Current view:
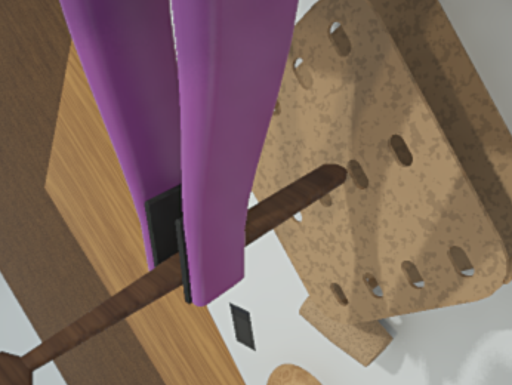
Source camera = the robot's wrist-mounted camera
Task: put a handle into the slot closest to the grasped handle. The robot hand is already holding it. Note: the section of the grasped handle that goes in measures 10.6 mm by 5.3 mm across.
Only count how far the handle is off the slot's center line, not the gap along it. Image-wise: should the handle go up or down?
Down
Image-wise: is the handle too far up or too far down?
Too far up
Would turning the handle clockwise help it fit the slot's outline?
Yes.
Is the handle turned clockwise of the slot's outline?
No.
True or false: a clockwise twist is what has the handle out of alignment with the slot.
False
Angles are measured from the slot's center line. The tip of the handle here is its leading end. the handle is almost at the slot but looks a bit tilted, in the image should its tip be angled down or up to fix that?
its tip should be angled down.
